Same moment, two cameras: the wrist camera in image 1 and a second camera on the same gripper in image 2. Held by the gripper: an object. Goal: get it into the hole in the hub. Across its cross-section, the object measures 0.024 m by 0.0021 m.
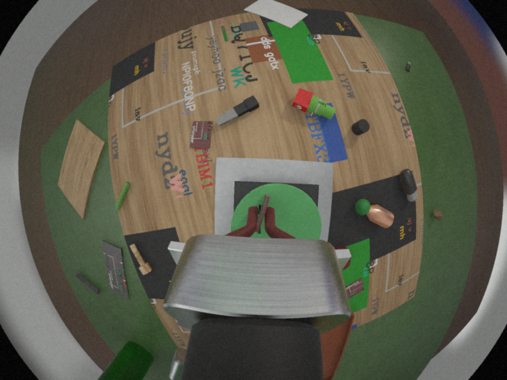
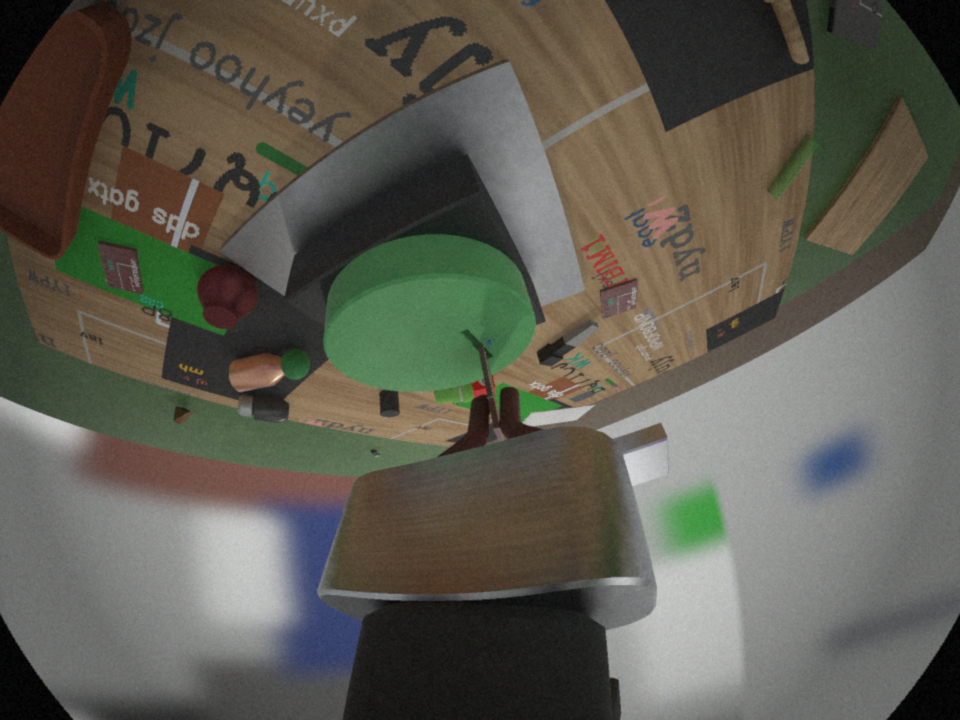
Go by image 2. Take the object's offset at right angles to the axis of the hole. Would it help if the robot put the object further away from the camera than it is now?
No
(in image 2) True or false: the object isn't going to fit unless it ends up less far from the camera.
True
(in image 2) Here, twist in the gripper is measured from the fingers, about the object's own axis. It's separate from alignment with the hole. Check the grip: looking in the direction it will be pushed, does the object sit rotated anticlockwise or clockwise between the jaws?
It sits rotated clockwise between the jaws.
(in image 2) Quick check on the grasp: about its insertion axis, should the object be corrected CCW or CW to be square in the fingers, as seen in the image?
CCW
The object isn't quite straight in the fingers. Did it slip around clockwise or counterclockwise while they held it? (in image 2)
It slipped around clockwise, 15 degrees.
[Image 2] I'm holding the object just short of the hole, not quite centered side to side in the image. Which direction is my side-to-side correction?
Leftward.
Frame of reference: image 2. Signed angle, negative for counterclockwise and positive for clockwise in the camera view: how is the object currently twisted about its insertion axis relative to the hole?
15°
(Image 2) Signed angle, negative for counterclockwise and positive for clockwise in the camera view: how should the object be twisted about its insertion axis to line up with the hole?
-15°
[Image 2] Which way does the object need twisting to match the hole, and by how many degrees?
Counterclockwise, 15°
